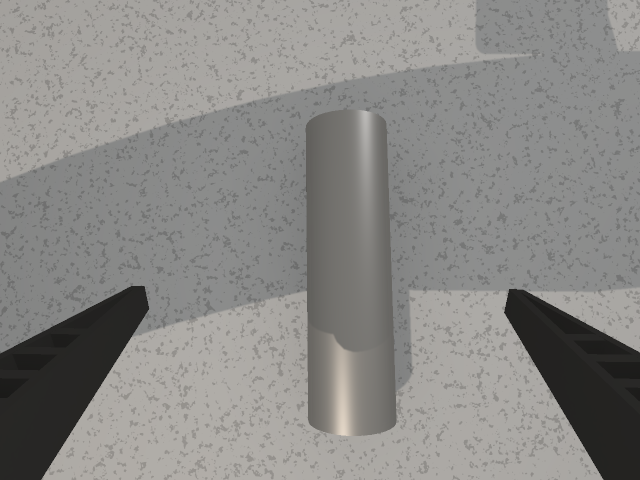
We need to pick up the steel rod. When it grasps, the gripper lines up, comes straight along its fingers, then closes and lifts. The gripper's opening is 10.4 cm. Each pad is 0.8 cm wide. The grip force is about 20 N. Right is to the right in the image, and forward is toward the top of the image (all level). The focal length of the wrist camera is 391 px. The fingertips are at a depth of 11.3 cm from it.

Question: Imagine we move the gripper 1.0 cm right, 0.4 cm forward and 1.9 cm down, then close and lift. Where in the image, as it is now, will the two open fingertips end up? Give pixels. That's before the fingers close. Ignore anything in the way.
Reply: [202, 285] and [510, 288]

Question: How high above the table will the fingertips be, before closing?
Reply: 2.8 cm

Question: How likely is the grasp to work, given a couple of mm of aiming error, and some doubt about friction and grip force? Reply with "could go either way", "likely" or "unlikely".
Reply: unlikely
